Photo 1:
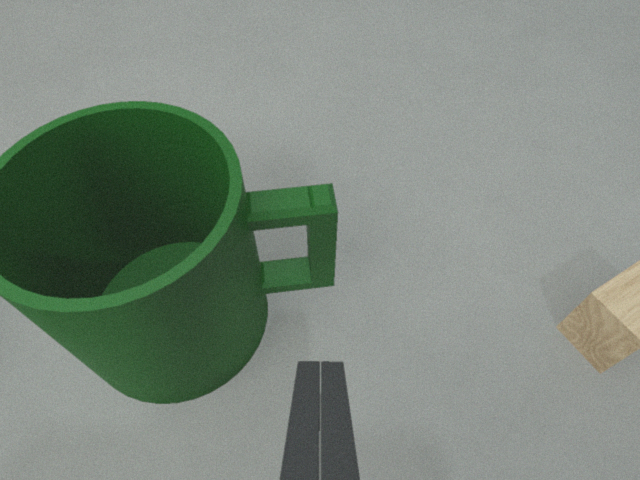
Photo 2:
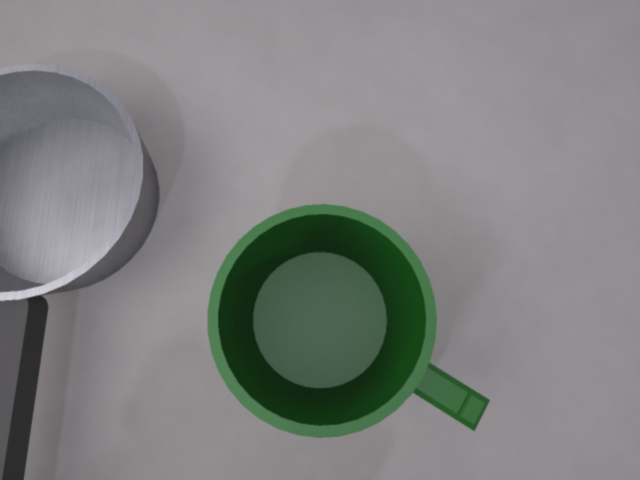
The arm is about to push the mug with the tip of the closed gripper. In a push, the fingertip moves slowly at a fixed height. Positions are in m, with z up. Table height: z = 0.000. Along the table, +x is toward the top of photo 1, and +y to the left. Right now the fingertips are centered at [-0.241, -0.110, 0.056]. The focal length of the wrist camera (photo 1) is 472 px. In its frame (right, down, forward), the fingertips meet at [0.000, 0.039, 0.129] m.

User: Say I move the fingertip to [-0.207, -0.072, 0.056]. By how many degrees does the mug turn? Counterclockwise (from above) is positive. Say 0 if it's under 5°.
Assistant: 0

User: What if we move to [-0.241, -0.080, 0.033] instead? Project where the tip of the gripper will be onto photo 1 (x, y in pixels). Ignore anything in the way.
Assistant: [226, 404]

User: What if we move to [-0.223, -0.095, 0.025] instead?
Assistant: [279, 356]

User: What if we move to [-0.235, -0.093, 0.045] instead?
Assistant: [265, 375]

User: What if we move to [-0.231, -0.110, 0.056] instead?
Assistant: [320, 346]
